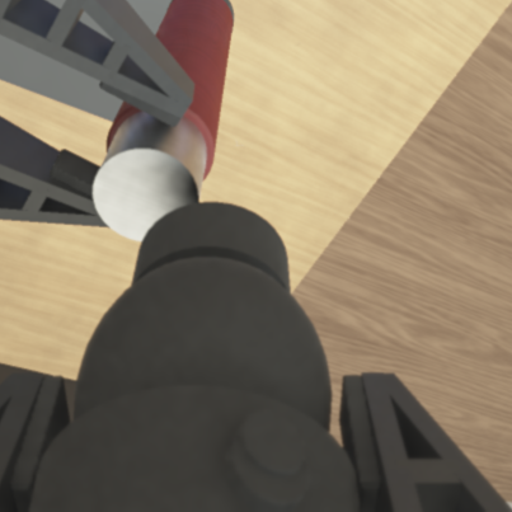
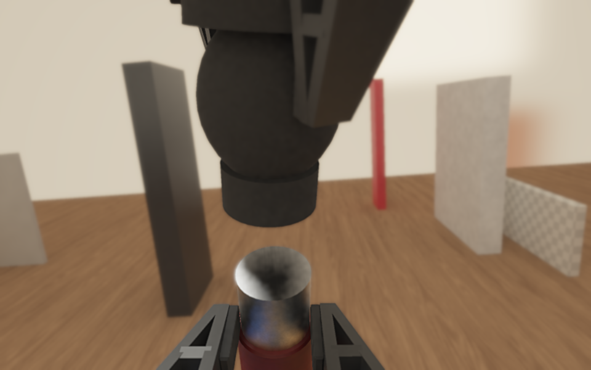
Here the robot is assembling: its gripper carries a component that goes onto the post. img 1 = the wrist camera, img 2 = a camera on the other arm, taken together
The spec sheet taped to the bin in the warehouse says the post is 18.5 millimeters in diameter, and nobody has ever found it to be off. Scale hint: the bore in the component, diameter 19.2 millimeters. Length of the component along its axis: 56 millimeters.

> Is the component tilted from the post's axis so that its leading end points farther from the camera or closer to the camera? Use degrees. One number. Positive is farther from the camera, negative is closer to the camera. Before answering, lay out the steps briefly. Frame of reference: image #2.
Leading end at (269, 202)
30 mm back along its center line: (270, 85)
If it were straight, that would be at (264, 86)
The difference has a component of 1.6 px farther from the camera
At about 1.14 px/mm, that's 1.6 / 1.14 = 1.4 mm
Its tail end leans asin(1.4 / 30) = 3° that way, so its leading end points closer to the camera
So: -3
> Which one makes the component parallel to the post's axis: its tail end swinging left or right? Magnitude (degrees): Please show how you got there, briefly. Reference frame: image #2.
Leading end at (269, 202)
30 mm back along its center line: (270, 85)
If it were straight, that would be at (264, 86)
The difference has a component of 6.0 px right
At about 4.55 px/mm, that's 6.0 / 4.55 = 1.3 mm
Its tail end leans asin(1.3 / 30) = 2° that way, so its leading end points left
So: left, 2 deg
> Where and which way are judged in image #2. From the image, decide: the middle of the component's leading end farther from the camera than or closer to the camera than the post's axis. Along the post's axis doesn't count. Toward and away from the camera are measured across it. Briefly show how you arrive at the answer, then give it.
Image #2: leading end at (269, 202), post at (273, 270)
Image #1: leading end at (213, 263), post at (146, 196)
Let g be the gap along the axis, d the offset away from image #2's camera, and s the offset to the right in image #2
s ≈ -0.2 mm
In image #2 it looks 17.5 mm out along the axis: 0.72 g + 0.69 d = 17.5
In image #1 it looks 13.5 mm across the axis (right is positive): 0.99 d - 0.16 s = 13.5
Solving: g = 11.3 mm, d = 13.6 mm
So: farther
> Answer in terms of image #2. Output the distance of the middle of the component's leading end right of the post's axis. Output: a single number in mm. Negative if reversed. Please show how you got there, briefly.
Leading end at (269, 202), post at (273, 270)
Gap along the axis ≈ 11.2 mm
Pushed straight on, it lands at (271, 235)
Its miss has a component of 0.9 px left
Scale that way ≈ 3.84 px/mm
Offset = 0.9 / 3.84 = 0.2 mm
So: -0.2
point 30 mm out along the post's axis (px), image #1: (113, 306)
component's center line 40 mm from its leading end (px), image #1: (198, 486)
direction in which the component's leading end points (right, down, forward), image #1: [-0.01, -0.46, 0.89]
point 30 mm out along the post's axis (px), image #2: (269, 159)
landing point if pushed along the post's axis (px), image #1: (217, 227)
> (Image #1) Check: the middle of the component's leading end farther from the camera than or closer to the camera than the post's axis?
farther
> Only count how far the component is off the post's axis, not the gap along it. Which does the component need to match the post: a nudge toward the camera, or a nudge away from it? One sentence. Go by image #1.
It needs a nudge toward the camera.
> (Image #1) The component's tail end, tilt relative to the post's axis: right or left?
right
